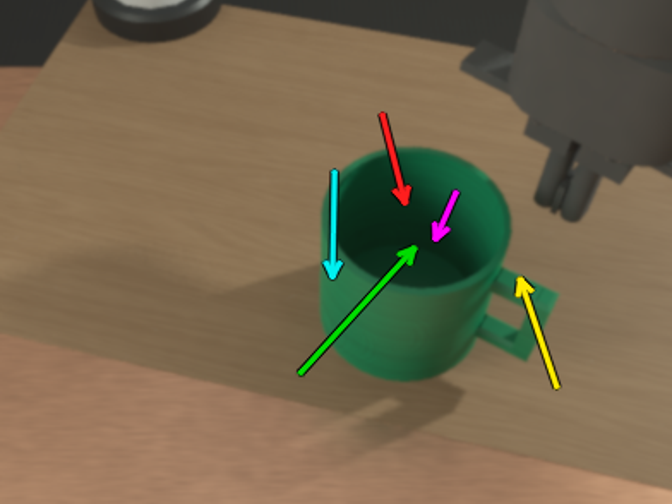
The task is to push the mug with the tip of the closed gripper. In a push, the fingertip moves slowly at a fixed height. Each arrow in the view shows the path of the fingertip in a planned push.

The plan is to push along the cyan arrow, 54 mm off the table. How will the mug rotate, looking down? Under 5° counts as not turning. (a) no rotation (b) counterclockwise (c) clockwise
b

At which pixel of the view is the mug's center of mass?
[416, 279]

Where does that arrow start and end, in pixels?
From [334, 171] to [332, 276]
